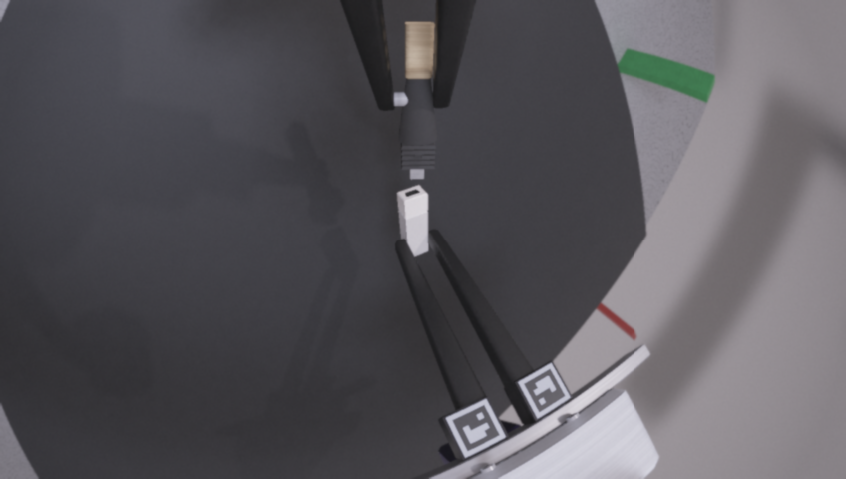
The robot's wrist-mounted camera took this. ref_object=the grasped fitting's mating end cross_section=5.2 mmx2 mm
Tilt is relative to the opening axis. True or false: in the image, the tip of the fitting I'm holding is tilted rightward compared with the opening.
False

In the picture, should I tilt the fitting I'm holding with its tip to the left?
No

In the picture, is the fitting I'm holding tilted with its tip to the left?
Yes

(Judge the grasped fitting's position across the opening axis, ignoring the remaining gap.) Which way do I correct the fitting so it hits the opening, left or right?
left

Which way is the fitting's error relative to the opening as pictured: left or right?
Right

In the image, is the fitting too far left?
No

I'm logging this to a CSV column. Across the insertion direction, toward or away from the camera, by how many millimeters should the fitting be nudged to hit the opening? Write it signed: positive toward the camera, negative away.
2.8

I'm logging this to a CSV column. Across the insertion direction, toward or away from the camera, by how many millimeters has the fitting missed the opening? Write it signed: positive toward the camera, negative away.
-2.8

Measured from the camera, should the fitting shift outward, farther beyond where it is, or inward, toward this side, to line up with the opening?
Inward

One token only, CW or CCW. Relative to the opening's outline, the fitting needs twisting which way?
CCW
